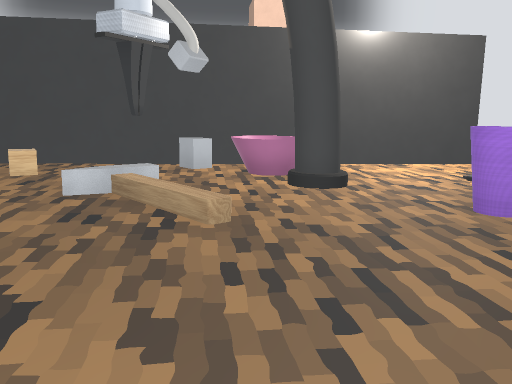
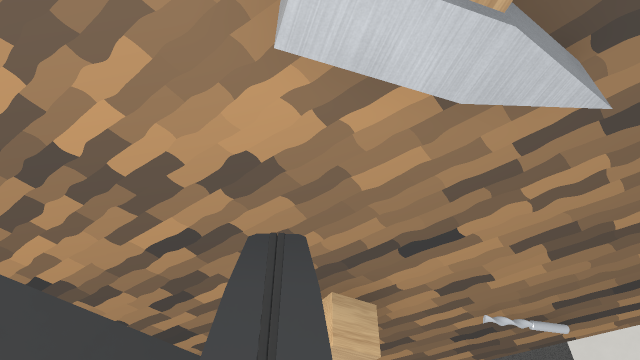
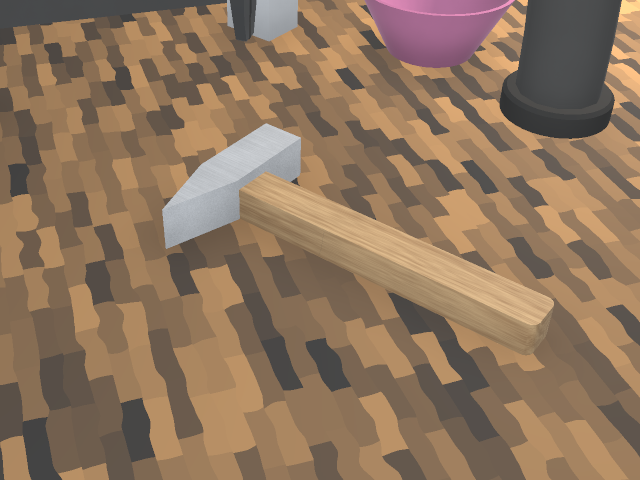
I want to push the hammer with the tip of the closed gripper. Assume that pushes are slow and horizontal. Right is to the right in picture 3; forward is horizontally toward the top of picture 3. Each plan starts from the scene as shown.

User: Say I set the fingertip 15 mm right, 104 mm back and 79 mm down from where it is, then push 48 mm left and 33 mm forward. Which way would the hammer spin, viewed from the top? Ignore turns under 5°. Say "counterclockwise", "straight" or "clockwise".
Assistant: clockwise

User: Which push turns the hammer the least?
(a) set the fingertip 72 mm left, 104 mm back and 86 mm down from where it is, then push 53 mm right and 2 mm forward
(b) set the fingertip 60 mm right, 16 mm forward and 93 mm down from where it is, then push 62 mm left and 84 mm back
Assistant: (b)

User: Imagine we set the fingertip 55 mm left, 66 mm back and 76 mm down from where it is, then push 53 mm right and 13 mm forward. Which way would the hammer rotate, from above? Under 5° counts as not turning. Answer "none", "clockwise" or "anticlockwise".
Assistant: none

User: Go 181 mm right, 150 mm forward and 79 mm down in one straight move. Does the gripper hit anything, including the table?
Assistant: Yes

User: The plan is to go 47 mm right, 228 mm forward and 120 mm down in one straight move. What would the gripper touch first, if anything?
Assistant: The bowl
